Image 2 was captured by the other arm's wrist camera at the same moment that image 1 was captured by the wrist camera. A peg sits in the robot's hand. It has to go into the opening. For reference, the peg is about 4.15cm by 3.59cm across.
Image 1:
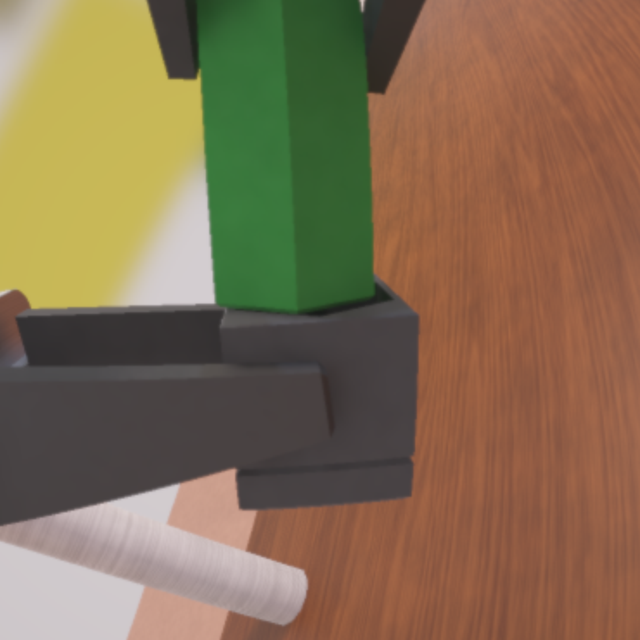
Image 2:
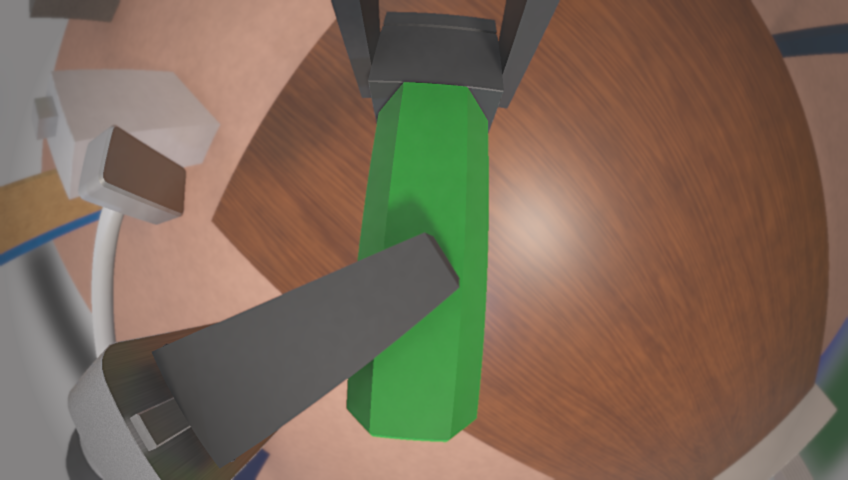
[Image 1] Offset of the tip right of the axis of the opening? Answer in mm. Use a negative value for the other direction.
-4.6
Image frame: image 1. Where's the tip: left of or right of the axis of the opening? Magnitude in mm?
left, 4.6 mm
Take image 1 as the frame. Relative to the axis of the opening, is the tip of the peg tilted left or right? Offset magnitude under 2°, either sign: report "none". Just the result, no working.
none
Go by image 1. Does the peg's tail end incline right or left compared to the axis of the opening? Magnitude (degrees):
right, 1°
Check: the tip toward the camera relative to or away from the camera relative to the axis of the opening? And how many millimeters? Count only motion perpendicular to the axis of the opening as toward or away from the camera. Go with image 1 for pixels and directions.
toward, 0.4 mm
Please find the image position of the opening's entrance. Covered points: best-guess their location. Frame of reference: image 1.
[311, 294]
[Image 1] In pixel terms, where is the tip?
[293, 294]
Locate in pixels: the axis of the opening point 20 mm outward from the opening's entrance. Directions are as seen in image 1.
[307, 212]
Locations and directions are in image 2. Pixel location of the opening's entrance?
[433, 119]
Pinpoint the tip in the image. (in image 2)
[433, 113]
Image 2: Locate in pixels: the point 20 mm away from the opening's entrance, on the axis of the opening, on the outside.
[430, 162]
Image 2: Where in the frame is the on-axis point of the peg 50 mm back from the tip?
[424, 241]
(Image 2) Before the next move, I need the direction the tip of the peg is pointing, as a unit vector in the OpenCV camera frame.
[0.07, -0.97, 0.23]
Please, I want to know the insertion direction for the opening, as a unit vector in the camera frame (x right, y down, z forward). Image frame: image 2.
[0.08, -0.97, 0.24]
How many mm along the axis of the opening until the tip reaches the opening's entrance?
0.5 mm
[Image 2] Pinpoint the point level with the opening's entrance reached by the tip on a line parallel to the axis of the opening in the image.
[433, 112]
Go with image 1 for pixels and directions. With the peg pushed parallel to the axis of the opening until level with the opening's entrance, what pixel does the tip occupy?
[293, 296]
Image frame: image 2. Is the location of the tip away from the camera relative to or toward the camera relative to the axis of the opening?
toward
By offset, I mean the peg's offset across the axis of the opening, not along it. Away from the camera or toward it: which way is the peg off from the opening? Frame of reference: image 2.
toward
